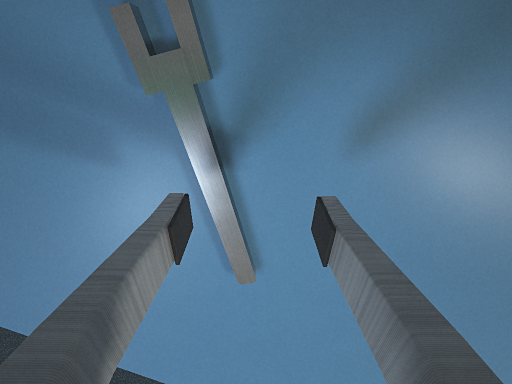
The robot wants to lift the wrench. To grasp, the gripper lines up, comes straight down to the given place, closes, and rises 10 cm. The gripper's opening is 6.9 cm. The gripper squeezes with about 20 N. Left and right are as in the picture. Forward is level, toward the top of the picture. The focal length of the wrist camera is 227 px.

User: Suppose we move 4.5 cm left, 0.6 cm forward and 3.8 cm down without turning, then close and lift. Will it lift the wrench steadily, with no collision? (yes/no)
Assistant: yes
